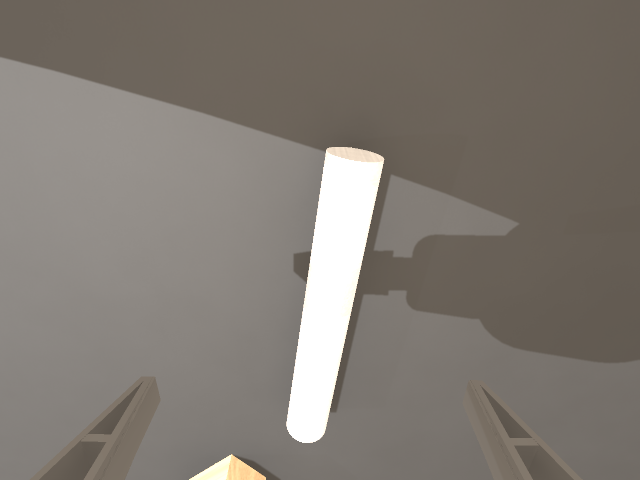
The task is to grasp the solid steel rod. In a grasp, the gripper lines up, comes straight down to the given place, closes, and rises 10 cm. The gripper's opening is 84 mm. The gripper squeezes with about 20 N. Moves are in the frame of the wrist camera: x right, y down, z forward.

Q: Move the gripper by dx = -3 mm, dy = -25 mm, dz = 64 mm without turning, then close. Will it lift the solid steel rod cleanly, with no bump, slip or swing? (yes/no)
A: yes

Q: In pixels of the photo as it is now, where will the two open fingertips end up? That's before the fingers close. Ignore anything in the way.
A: [214, 273] and [402, 276]

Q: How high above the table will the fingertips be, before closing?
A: 9 mm

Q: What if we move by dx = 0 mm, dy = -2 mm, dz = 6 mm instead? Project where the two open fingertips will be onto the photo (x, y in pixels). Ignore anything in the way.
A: [167, 373] and [456, 376]

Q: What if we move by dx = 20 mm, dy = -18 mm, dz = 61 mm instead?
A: [264, 290] and [455, 293]
